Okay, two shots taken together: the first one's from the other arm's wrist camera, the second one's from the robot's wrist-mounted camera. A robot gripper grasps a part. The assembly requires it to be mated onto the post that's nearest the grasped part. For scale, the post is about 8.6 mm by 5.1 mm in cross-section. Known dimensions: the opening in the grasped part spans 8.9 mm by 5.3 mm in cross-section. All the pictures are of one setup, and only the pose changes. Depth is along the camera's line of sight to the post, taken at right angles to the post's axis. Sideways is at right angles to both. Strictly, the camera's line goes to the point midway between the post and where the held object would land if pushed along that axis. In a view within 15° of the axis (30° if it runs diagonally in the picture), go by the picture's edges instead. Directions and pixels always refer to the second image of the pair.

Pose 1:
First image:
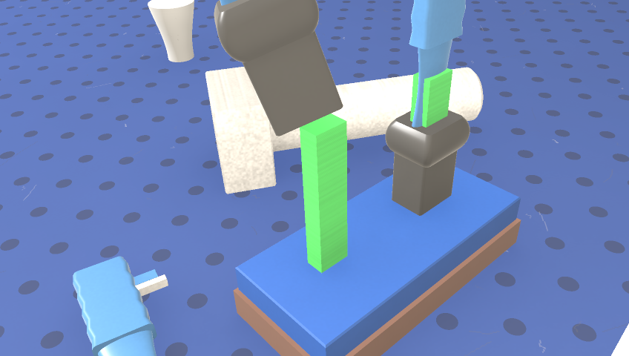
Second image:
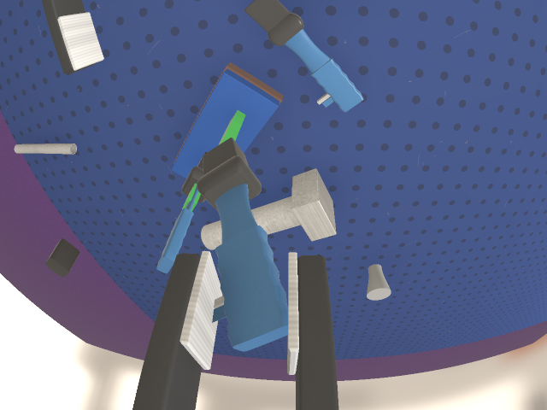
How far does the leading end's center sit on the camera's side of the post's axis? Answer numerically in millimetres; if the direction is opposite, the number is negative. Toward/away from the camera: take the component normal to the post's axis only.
+4.1
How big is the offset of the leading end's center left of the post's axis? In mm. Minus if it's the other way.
-1.1
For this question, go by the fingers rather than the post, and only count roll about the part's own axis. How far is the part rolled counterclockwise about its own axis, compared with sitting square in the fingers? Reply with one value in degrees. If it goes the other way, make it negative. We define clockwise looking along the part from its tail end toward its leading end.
+26
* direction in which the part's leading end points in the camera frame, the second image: [-0.24, -0.63, 0.74]

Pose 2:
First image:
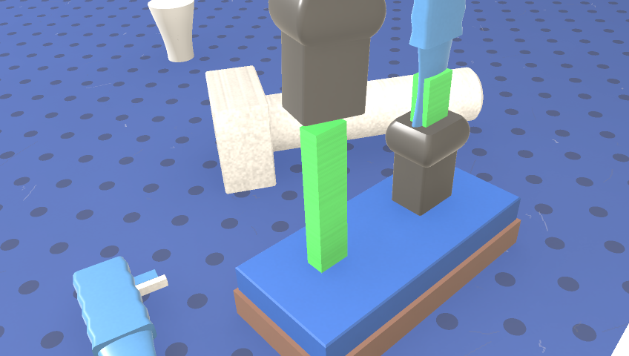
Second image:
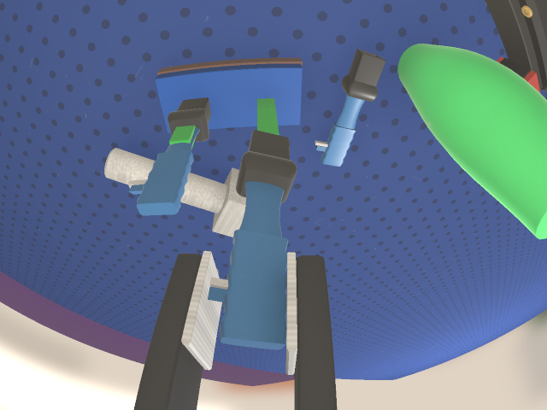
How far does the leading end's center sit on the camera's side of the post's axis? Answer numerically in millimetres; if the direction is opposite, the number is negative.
0.0
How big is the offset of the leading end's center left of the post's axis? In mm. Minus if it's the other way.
0.0
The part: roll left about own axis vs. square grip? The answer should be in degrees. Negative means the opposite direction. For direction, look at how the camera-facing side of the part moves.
-16
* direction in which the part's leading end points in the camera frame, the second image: [0.03, -0.70, 0.71]

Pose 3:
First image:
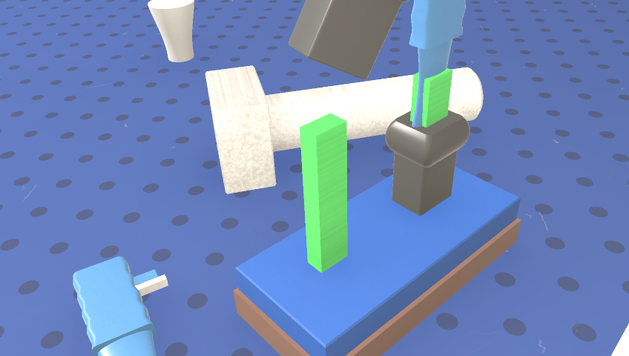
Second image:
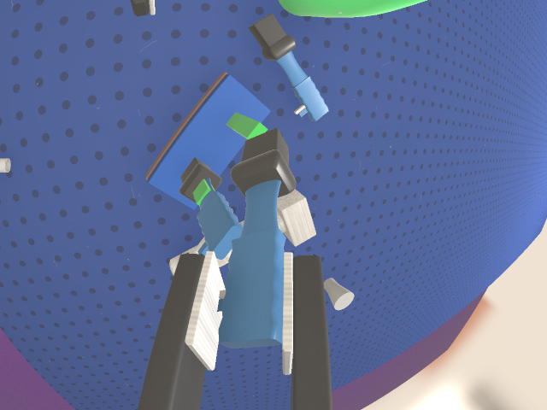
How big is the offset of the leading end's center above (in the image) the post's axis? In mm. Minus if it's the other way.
-2.1
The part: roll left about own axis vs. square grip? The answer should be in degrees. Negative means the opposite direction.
+24
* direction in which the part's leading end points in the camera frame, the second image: [0.03, -0.70, 0.71]

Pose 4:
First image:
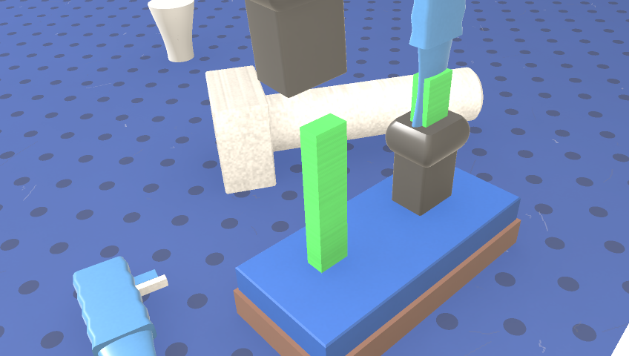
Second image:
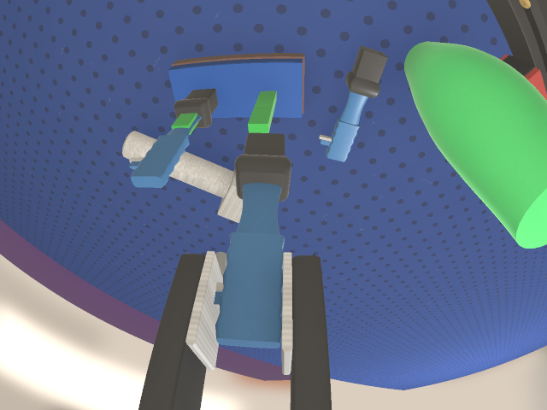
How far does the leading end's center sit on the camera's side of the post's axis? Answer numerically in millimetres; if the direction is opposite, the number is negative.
+1.3
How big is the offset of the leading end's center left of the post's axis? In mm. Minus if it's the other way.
-4.7
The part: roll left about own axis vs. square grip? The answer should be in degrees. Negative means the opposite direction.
-4
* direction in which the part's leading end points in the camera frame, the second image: [0.03, -0.70, 0.71]

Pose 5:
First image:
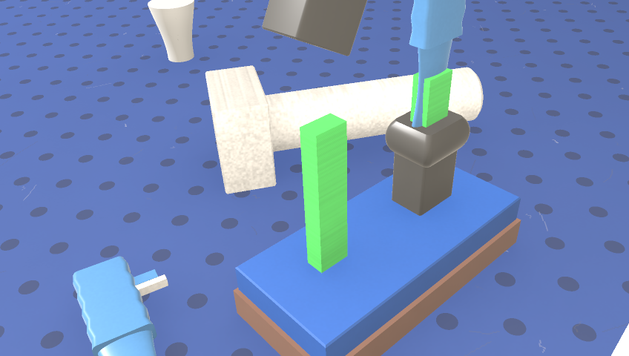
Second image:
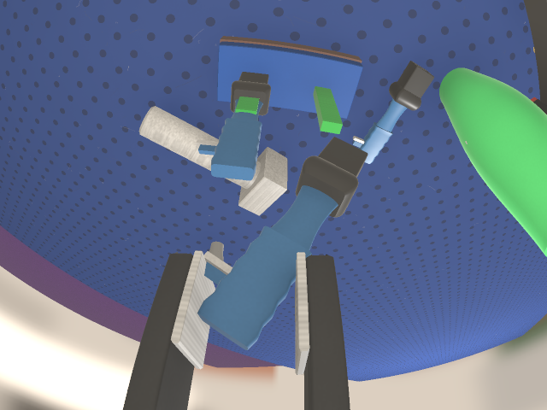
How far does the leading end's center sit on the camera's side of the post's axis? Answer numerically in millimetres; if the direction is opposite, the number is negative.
-1.7
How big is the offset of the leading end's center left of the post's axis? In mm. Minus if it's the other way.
-3.1
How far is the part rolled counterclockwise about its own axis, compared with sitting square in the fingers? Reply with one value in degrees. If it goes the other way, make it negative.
-11
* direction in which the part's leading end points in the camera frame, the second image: [0.51, -0.62, 0.60]
